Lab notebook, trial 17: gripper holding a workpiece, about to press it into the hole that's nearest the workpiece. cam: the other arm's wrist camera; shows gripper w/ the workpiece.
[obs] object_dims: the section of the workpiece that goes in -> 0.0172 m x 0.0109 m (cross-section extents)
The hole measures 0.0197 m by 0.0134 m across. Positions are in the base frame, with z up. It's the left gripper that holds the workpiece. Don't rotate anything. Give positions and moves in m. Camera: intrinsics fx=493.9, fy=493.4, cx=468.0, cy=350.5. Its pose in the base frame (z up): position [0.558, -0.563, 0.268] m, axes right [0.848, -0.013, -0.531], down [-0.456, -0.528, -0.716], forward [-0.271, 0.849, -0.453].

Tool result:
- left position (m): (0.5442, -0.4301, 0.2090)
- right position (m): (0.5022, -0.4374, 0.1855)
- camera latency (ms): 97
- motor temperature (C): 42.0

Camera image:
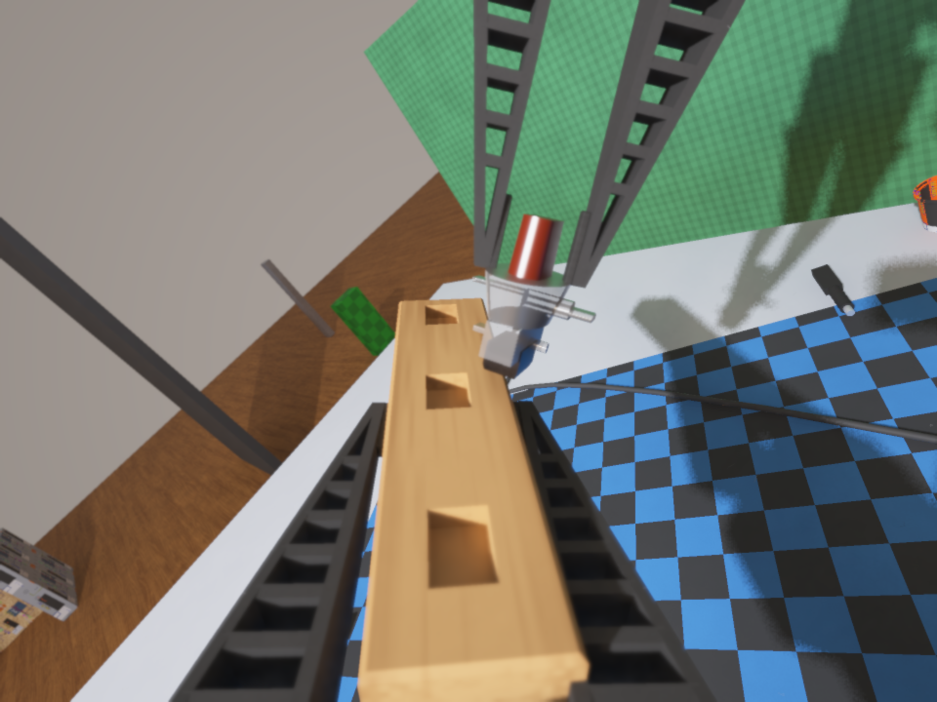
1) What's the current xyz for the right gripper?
(0.5022, -0.4374, 0.1855)
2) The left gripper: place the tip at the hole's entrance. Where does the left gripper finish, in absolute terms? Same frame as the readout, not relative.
(0.5262, -0.4356, 0.2151)
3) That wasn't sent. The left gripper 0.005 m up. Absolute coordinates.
(0.5442, -0.4301, 0.2140)
